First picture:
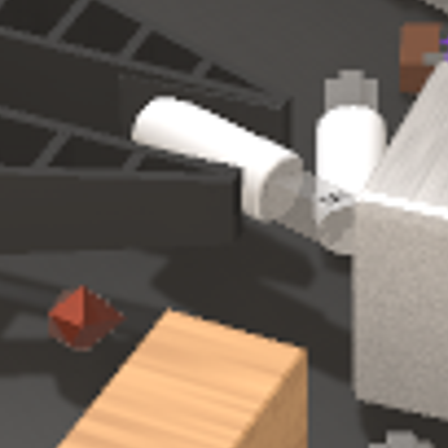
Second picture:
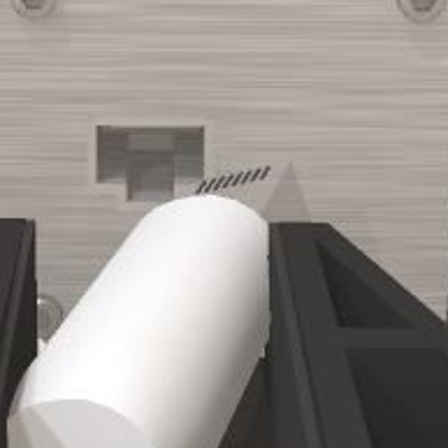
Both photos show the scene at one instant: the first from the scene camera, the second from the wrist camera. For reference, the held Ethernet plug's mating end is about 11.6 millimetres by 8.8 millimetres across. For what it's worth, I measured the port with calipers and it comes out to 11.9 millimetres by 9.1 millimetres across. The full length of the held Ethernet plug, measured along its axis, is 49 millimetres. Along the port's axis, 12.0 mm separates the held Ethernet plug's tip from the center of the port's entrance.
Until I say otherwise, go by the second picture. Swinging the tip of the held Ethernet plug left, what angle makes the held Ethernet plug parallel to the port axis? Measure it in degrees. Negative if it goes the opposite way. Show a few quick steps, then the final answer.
Tip at [248, 201]
30 mm back along its center line: [161, 344]
If it were straight, that would be at [272, 359]
The difference has a component of 109.5 px left
At about 12.24 px/mm, that's 109.5 / 12.24 = 8.9 mm
Its rear end leans asin(8.9 / 30) = 17° that way, so its tip points right
So: 17

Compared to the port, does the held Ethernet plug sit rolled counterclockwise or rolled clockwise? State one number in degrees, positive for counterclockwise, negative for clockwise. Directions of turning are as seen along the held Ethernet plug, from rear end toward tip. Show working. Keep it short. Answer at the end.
Across its tip, its midline runs from [234, 162] to [262, 240]
Matched to the port, that would run from [249, 161] to [247, 240]
So it's rolled about 21° counterclockwise
So: 21

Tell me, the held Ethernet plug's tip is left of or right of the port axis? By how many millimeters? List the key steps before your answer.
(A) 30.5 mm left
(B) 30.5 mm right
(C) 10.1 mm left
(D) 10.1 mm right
Tip at [248, 201], port at [150, 155]
Gap along the axis ≈ 12.0 mm
Pushed straight in, it lands at [241, 154]
Its miss has a component of 91.2 px right
Scale that way ≈ 9.06 px/mm
Offset = 91.2 / 9.06 = 10.1 mm
So: D

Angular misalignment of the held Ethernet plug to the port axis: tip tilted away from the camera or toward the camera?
Away
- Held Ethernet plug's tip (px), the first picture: [339, 217]
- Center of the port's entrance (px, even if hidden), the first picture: [414, 200]
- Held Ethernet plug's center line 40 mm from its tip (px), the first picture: [186, 142]
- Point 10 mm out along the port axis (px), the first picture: [367, 190]
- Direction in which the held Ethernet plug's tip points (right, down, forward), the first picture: [0.83, 0.28, -0.48]
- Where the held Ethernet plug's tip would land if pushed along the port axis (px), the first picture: [396, 230]

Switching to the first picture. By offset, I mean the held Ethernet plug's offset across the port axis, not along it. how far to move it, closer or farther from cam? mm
farther, 7.8 mm

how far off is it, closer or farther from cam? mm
closer, 7.8 mm
